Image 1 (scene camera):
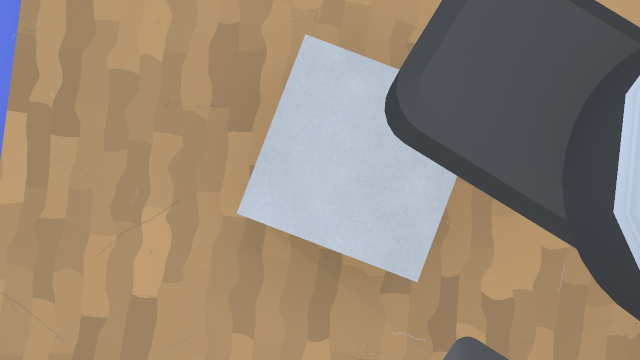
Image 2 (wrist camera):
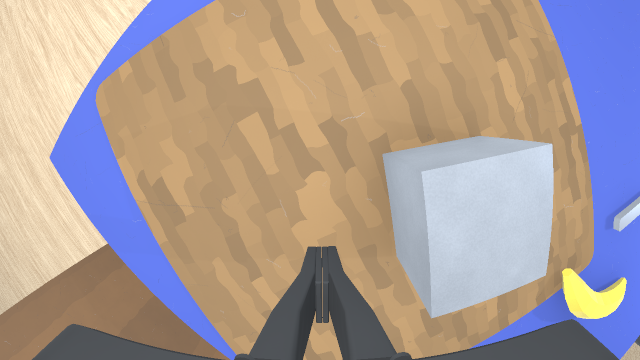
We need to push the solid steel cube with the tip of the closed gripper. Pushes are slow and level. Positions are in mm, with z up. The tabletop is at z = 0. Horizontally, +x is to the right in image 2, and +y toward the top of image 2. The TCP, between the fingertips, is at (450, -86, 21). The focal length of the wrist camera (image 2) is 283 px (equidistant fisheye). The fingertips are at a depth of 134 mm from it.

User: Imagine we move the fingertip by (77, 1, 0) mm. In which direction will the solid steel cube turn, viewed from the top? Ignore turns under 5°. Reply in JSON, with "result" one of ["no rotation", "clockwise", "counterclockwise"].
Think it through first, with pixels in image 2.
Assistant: The push goes from (322, 264) to (466, 256).
In image 2, it goes mostly right.
The center of mass is at (464, 211). Projected to the push's height, it's at (456, 206).
The push's line passes below the center of mass.
Pushing right, below the center of mass, turns it counterclockwise.
Answer: {"result": "counterclockwise"}

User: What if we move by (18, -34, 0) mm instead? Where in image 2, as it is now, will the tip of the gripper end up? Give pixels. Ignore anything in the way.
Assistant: (354, 318)
